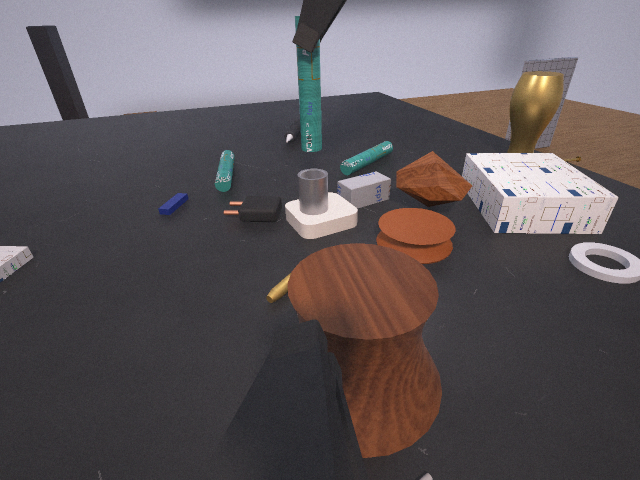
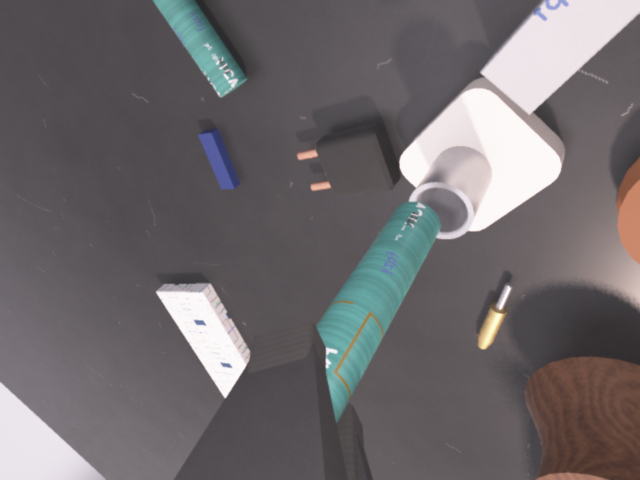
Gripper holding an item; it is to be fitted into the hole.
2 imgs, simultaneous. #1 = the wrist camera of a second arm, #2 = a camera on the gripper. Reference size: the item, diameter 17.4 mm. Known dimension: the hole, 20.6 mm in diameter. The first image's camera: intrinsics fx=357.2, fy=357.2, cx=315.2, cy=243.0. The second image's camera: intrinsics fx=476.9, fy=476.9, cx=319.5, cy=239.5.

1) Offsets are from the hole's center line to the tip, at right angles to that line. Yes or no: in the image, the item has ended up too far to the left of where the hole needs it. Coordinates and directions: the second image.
Yes

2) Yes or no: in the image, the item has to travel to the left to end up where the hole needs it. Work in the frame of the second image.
No

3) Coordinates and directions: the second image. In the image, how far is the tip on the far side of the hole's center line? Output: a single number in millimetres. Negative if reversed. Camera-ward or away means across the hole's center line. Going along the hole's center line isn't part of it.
-5.1

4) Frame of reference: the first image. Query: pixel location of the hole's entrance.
(312, 174)

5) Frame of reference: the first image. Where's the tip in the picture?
(311, 148)

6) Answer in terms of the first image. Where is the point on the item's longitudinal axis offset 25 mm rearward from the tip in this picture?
(310, 118)

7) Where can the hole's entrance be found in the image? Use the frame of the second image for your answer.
(440, 211)

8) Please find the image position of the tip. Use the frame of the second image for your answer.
(416, 222)

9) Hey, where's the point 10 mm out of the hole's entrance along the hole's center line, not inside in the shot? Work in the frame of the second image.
(432, 225)

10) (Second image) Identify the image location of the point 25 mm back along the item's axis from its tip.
(391, 263)

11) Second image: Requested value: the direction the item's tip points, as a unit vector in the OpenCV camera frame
[0.46, -0.55, 0.69]

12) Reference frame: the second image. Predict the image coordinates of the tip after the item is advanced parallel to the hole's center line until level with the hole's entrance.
(432, 195)

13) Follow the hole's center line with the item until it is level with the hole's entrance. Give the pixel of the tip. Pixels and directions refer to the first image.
(312, 170)
